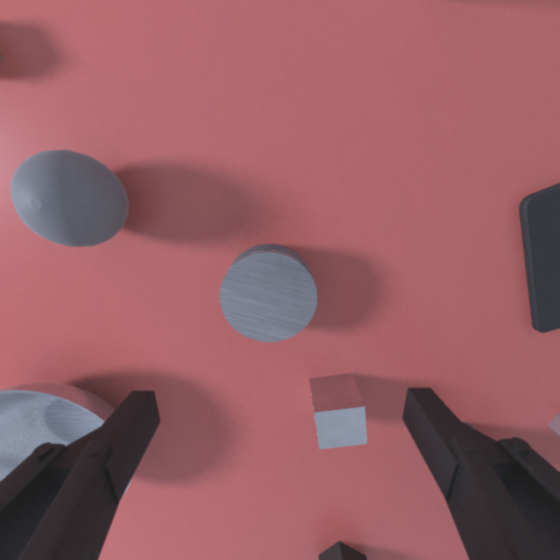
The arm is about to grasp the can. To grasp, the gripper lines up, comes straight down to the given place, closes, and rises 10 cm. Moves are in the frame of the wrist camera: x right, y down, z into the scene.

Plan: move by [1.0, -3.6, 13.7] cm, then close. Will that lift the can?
No.

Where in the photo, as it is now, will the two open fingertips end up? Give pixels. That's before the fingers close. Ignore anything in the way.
[236, 295] and [345, 294]

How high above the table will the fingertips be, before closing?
2.4 cm
